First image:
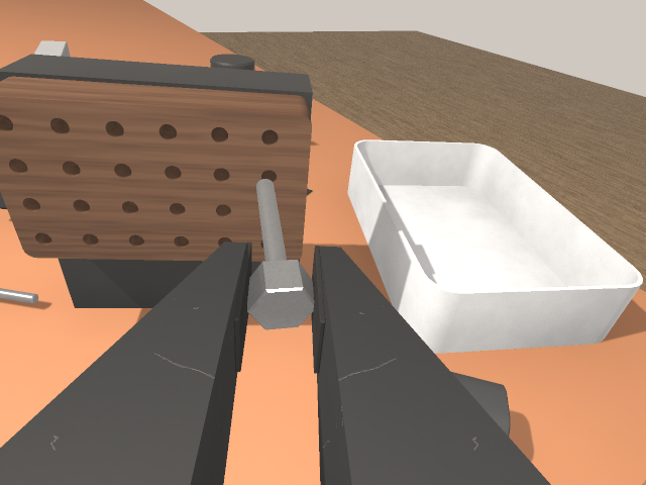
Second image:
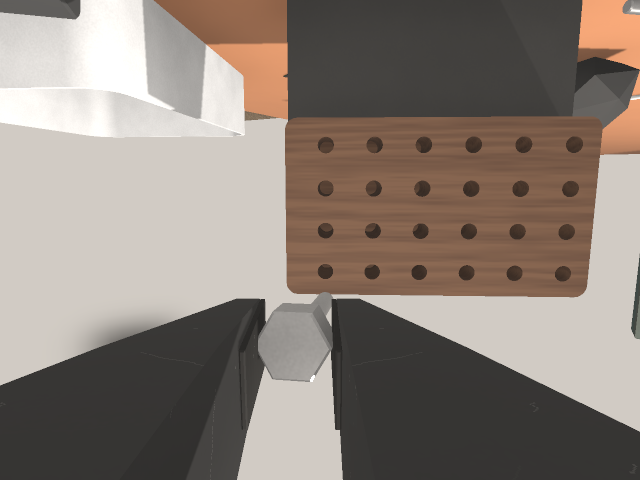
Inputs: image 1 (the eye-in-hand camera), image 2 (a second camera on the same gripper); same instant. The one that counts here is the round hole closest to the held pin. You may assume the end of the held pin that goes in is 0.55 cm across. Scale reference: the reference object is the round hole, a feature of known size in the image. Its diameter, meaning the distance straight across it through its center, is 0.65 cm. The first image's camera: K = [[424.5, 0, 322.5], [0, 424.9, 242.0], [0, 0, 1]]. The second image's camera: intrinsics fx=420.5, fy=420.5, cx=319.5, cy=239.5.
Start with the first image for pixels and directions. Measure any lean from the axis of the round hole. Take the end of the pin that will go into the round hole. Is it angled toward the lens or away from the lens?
Toward the lens
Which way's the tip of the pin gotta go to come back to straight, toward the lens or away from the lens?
Away
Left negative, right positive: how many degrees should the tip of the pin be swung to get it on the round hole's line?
6°
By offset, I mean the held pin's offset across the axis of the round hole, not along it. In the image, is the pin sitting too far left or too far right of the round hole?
Left
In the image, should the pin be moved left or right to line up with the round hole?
Right
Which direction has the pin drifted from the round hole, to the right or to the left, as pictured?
It has drifted to the left.
